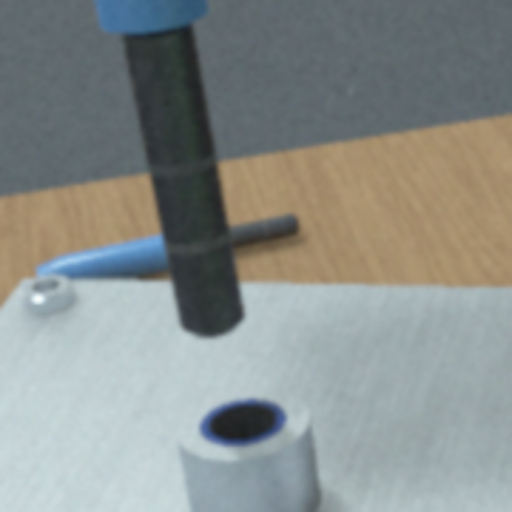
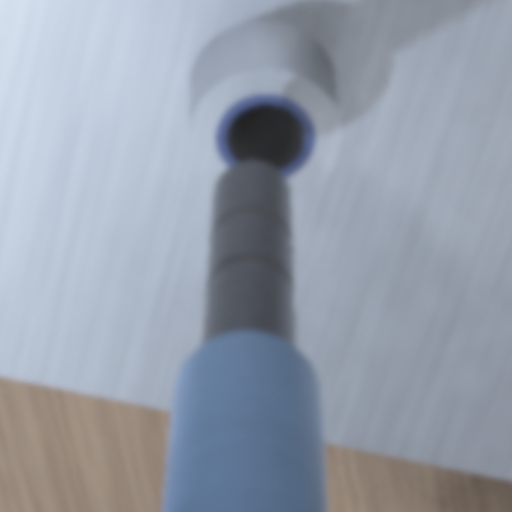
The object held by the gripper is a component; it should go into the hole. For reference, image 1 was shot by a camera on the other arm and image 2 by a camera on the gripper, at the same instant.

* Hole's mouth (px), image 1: [243, 422]
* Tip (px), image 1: [214, 328]
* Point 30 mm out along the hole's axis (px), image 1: [197, 140]
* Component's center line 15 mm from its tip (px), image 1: [186, 180]
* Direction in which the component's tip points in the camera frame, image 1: [0.10, 0.88, 0.47]
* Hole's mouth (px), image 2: [265, 138]
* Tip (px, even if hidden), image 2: [252, 191]
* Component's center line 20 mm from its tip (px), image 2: [249, 317]
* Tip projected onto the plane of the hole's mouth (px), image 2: [249, 129]
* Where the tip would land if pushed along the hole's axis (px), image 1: [229, 419]
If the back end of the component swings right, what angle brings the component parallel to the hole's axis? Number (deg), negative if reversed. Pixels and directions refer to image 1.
1
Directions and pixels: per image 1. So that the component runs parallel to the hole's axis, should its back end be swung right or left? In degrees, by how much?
1° right
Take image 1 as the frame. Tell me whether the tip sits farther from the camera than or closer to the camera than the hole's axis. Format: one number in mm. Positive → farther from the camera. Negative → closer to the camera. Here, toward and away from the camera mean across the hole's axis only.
1.0
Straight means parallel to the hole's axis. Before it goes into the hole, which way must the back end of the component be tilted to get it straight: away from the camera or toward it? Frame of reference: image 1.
The back end must be tilted 5° toward the camera.
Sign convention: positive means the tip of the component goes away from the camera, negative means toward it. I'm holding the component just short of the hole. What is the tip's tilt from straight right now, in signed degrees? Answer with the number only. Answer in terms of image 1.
-5
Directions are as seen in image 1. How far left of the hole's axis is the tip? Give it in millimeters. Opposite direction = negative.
1.3
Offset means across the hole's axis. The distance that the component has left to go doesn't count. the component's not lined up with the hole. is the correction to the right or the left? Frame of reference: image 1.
to the right
